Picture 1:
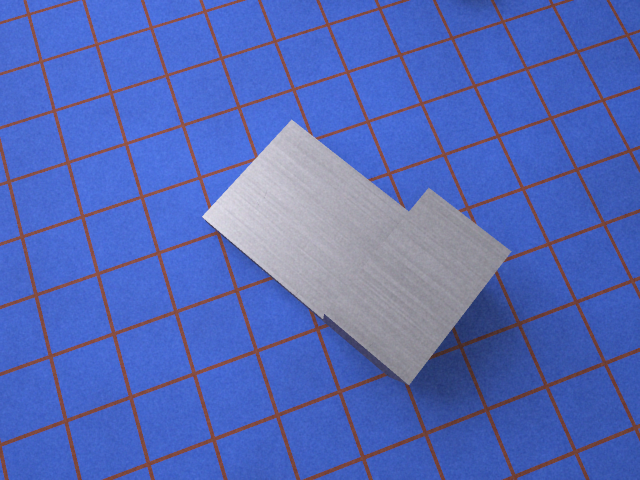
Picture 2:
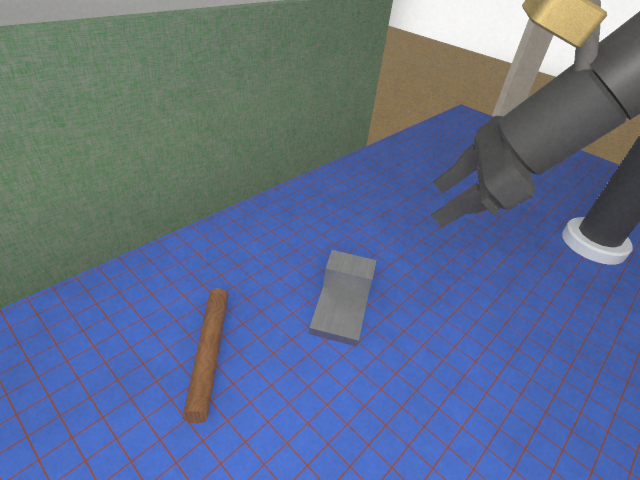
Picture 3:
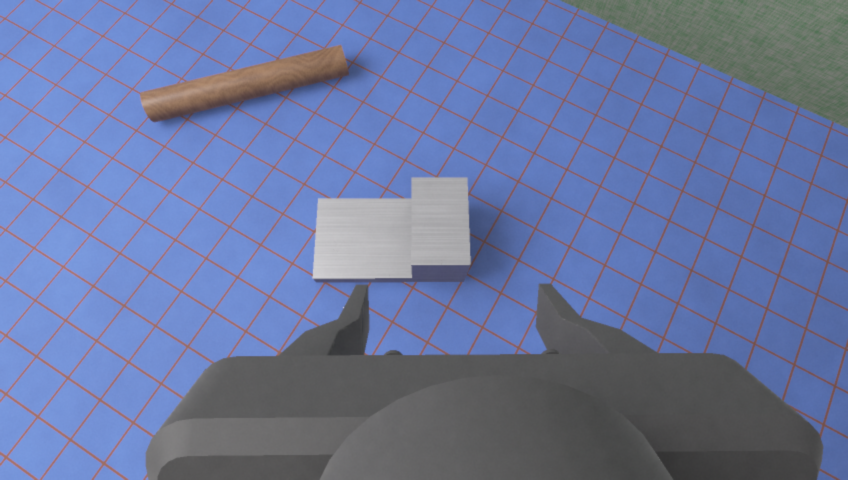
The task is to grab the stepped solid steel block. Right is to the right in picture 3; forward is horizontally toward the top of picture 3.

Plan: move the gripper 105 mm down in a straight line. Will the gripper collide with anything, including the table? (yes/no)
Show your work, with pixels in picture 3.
Path of the gripper's tip: (453, 306) to (440, 342)
Height above the table: 149 mm to 45 mm
Nothing is in the way.
Answer: no
